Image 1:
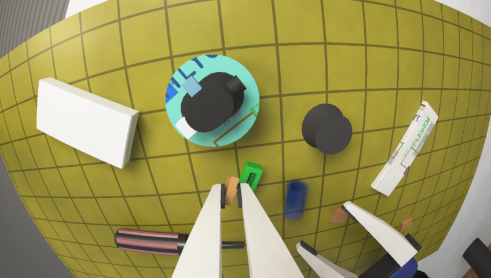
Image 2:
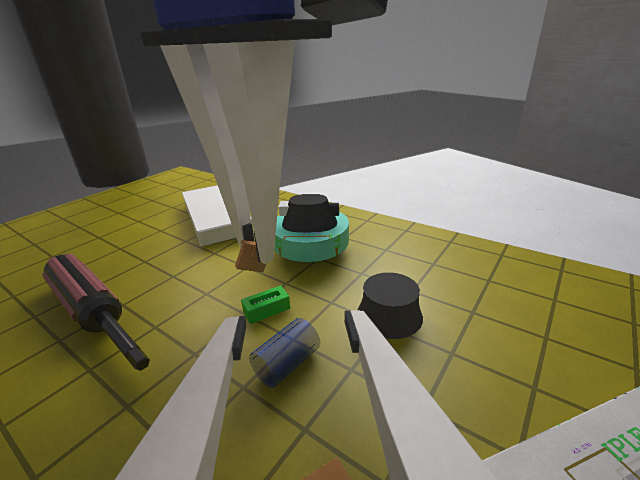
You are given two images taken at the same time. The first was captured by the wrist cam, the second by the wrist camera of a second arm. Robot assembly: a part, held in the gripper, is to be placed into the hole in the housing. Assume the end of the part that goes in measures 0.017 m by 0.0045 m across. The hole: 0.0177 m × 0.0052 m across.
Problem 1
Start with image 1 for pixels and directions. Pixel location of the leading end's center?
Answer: [227, 187]

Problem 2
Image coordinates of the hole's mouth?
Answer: [249, 182]

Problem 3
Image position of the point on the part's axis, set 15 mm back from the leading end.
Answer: [230, 191]

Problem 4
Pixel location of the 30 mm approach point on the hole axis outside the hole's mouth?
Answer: [253, 208]

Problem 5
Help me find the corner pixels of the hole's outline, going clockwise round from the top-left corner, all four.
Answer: [250, 172], [257, 174], [248, 192], [242, 191]

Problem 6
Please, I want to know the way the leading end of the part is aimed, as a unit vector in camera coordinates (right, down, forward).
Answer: [-0.21, 0.07, 0.97]

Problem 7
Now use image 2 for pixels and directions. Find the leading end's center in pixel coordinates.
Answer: [249, 269]

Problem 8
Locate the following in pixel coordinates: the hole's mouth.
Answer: [265, 297]

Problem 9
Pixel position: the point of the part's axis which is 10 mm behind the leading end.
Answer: [254, 254]

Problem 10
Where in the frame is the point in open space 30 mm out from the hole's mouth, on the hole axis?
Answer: [258, 252]

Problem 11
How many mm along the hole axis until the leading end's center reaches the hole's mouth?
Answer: 10.6 mm

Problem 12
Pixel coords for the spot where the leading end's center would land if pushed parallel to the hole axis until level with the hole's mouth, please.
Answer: [251, 284]

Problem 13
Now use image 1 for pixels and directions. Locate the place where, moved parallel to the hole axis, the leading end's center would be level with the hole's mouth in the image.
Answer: [227, 179]

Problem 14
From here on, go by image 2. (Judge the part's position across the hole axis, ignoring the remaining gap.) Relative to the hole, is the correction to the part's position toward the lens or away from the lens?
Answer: Toward the lens

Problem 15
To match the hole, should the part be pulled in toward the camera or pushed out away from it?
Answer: Pulled in

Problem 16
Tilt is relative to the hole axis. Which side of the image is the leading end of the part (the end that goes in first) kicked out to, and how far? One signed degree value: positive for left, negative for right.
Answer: 26°

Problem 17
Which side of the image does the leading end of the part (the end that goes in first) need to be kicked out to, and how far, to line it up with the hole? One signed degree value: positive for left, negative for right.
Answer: -26°

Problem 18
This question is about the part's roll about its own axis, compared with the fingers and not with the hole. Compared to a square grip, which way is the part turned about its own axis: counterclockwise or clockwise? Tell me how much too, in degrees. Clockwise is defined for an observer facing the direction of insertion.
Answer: Clockwise, 19°

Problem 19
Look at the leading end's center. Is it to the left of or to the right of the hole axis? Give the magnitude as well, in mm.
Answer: Left, 6.2 mm

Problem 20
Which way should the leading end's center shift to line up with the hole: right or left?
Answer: Right

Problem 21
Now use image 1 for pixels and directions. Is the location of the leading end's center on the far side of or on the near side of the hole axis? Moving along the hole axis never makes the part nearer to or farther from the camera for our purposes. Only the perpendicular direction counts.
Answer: Near side

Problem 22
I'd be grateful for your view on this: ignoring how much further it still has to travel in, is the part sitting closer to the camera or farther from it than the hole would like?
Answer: closer
